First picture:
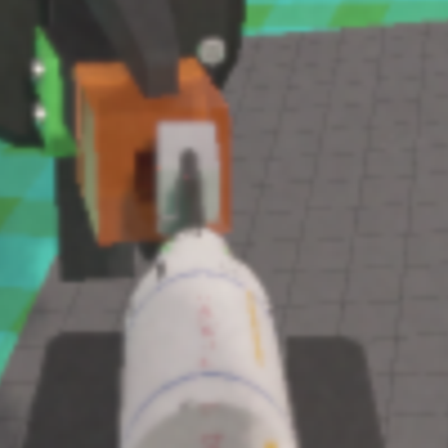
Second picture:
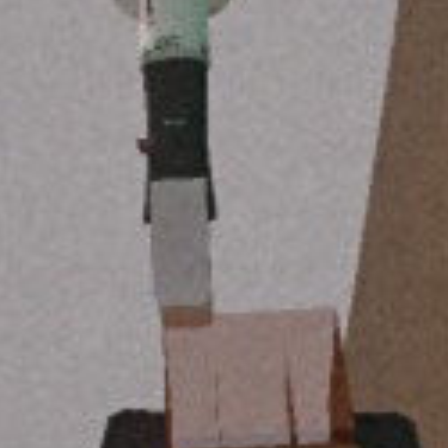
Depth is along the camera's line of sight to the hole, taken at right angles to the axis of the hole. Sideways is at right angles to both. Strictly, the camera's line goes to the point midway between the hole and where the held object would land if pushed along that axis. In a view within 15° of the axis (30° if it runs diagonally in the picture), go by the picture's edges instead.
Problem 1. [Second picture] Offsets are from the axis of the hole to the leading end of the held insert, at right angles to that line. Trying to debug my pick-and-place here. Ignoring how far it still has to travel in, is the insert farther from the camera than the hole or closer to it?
Farther
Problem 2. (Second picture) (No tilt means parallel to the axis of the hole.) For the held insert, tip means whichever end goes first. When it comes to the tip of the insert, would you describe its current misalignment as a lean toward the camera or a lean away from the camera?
Away
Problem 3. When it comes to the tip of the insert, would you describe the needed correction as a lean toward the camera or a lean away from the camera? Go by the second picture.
Toward
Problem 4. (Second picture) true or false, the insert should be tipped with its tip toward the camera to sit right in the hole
true
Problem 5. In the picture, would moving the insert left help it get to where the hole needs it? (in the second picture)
No
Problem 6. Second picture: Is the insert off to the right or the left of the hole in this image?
The left
